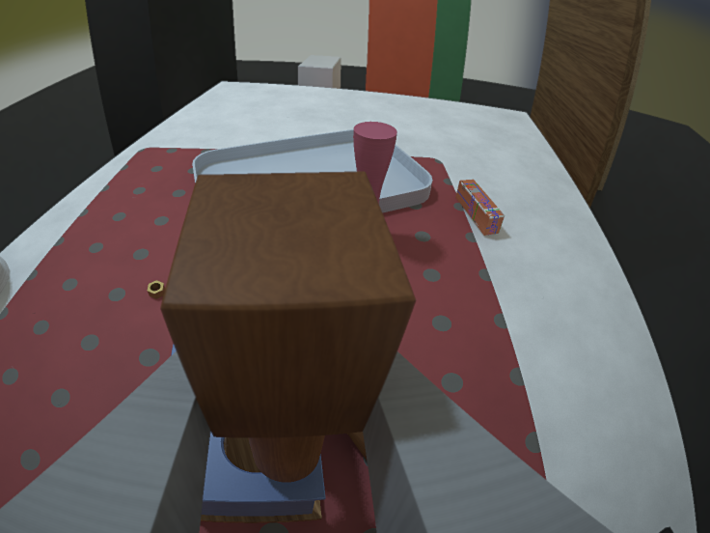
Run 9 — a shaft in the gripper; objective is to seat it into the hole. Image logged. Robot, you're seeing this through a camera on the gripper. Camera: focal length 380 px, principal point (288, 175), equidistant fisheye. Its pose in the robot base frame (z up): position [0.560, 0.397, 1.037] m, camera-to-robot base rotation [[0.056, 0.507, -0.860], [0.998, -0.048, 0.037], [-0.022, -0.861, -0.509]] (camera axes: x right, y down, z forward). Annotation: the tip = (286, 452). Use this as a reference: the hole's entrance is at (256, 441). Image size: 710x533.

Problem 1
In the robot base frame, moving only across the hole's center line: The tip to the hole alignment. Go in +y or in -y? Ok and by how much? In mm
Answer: 12.1 mm -y
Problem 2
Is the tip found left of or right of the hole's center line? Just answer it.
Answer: Right
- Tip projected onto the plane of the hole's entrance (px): (287, 459)
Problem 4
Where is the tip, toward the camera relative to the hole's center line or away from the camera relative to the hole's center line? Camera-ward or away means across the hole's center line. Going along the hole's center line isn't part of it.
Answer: Toward
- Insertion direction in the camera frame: [0.02, 0.86, 0.51]
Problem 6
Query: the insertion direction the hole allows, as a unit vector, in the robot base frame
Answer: [0.00, 0.00, -1.00]
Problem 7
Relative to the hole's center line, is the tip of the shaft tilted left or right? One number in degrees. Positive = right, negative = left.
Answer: -1
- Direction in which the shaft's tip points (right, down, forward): [0.00, 0.86, 0.51]
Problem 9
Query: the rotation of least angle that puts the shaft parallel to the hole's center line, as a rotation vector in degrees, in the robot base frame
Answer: [1, 0, 0]
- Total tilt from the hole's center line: 1 degree
